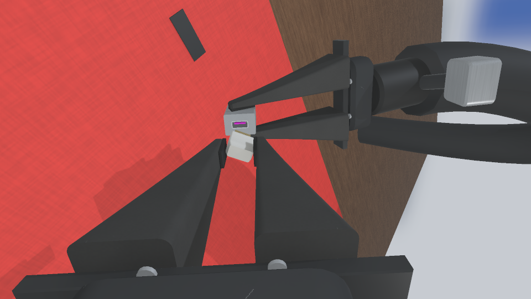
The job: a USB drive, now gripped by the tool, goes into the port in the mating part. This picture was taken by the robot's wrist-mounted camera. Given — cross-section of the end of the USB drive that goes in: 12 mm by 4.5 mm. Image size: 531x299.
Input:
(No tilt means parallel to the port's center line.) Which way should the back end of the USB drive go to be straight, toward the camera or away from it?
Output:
Away from the camera, by 5°.
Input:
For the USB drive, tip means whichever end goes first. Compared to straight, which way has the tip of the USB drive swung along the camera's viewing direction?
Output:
Away from the camera
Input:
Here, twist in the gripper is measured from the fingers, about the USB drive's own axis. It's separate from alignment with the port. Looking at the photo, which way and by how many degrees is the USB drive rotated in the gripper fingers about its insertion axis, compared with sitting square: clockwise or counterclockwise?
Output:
clockwise, 23°
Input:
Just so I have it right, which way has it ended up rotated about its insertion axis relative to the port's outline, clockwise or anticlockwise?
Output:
Clockwise
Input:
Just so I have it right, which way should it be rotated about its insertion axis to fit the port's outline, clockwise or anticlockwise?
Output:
Anticlockwise
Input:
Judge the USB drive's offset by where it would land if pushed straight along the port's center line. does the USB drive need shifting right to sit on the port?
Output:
no
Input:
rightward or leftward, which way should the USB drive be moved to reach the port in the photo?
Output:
leftward
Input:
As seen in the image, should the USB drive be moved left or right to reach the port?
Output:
Left
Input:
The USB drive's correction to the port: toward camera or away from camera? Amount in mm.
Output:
Away from camera, 3 mm.
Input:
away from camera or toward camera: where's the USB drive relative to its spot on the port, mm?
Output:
toward camera, 3 mm
